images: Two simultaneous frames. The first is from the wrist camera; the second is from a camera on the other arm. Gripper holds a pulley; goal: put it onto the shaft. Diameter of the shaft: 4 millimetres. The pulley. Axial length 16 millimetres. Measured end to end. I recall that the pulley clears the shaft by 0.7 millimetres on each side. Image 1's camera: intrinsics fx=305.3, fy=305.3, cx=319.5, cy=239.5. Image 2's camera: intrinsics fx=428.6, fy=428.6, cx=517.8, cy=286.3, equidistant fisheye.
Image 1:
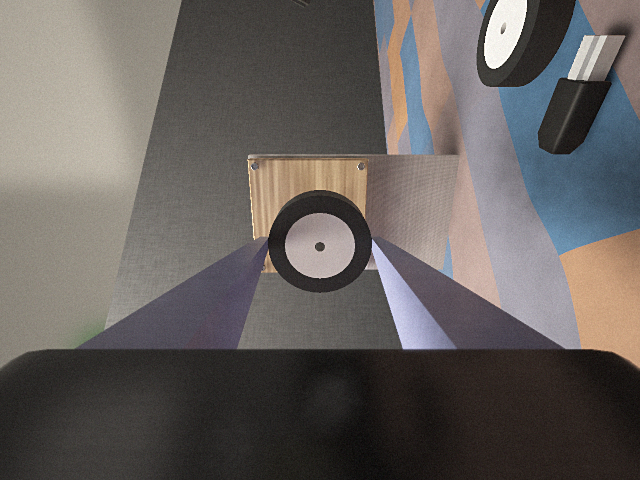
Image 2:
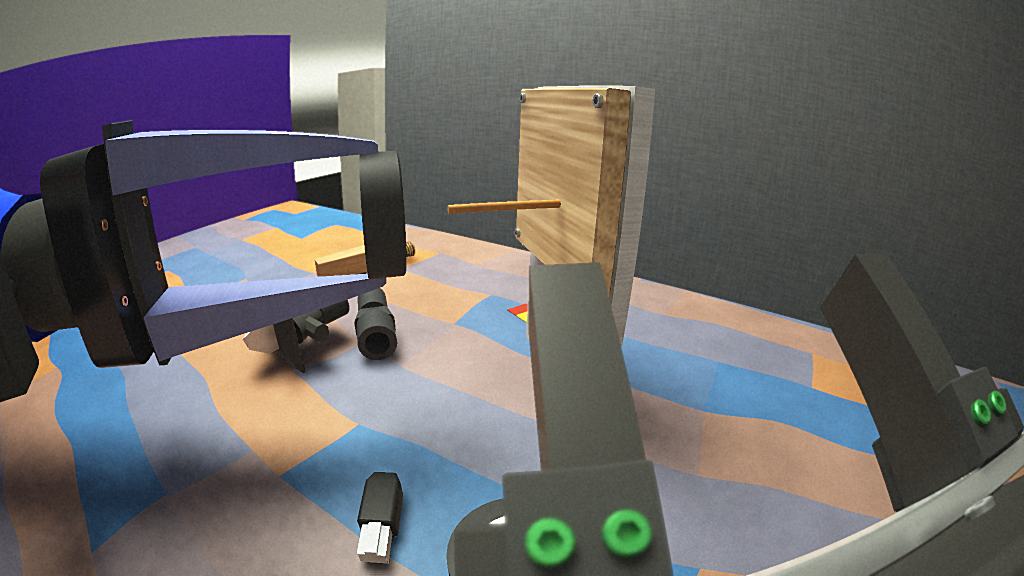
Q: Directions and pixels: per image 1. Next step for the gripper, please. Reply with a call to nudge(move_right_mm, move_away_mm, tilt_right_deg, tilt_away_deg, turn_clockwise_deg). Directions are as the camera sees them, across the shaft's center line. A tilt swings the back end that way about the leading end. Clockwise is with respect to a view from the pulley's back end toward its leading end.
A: nudge(0.0, 0.0, 0, 0, 0)
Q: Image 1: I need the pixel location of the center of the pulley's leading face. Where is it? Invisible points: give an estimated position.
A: [320, 236]
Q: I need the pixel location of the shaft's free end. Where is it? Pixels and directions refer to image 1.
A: [320, 225]
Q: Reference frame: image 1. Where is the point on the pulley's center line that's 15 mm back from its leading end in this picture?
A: [320, 246]
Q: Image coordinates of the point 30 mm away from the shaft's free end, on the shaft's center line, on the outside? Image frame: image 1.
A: [320, 241]
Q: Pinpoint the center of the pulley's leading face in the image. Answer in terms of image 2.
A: [400, 213]
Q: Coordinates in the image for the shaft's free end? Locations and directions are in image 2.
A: [448, 209]
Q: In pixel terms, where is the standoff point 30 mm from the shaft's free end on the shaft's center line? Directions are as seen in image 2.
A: [381, 214]
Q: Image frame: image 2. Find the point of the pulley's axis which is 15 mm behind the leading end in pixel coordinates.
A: [366, 216]
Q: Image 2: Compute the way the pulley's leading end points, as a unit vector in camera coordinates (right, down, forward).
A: [0.94, -0.11, 0.32]
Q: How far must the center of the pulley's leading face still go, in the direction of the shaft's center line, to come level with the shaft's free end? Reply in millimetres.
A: 21.8 mm
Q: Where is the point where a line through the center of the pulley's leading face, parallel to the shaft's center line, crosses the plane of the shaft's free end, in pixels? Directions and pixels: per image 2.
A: [448, 209]
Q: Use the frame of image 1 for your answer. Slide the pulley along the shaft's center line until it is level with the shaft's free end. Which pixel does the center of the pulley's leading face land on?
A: [320, 225]
